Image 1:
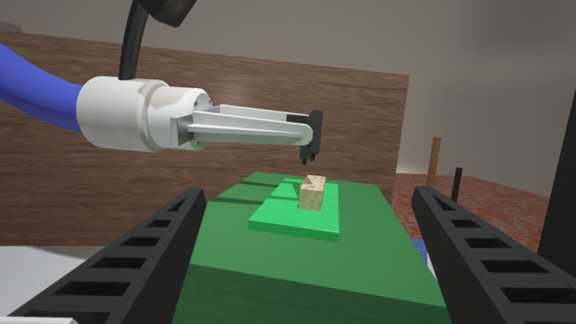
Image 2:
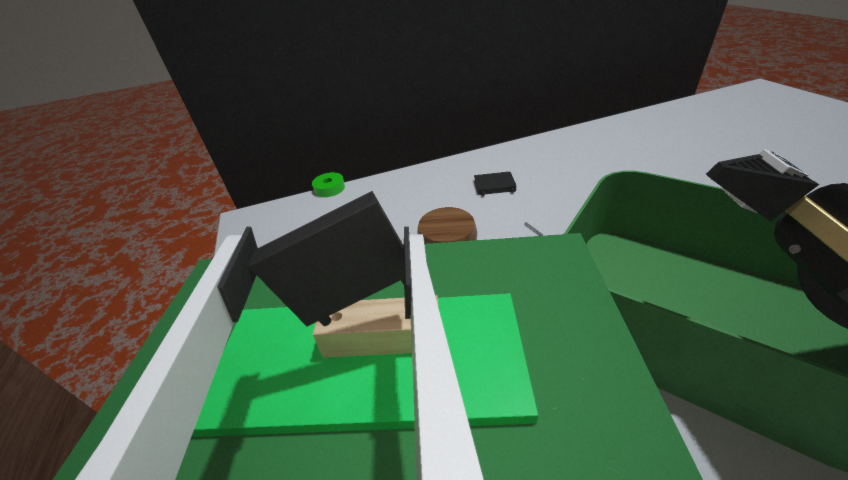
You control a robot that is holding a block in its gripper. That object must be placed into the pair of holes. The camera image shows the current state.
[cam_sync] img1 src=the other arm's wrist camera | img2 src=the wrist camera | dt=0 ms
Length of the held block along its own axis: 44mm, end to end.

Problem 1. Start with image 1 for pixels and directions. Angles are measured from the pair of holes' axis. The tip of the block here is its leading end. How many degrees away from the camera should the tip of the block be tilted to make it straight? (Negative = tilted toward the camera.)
16°
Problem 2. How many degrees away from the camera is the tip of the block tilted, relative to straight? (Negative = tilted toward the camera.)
-16°
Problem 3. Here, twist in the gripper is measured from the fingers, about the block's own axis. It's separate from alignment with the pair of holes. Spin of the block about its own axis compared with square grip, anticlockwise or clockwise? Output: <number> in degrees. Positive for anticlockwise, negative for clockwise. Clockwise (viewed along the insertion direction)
12
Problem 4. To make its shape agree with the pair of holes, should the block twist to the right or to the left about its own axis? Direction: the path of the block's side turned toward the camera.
Left
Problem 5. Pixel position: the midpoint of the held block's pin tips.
(307, 163)
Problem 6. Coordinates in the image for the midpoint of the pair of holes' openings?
(314, 181)
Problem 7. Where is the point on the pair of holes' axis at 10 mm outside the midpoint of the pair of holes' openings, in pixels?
(315, 171)
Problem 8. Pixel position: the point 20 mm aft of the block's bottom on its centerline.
(309, 142)
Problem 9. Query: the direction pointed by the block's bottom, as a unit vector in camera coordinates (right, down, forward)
[-0.10, 0.99, -0.12]
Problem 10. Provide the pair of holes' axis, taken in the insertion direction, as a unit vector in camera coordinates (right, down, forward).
[-0.07, 0.98, 0.16]
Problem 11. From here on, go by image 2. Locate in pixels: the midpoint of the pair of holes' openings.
(376, 314)
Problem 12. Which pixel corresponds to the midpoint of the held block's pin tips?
(367, 302)
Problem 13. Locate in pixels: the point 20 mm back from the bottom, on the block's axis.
(344, 271)
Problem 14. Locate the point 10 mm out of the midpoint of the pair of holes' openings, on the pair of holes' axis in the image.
(372, 299)
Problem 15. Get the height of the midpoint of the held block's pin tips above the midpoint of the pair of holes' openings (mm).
17.1 mm
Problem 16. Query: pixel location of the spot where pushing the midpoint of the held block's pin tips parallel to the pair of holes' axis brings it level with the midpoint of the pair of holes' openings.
(375, 327)
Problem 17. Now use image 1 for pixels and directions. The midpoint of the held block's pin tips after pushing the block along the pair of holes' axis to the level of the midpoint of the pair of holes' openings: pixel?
(306, 180)
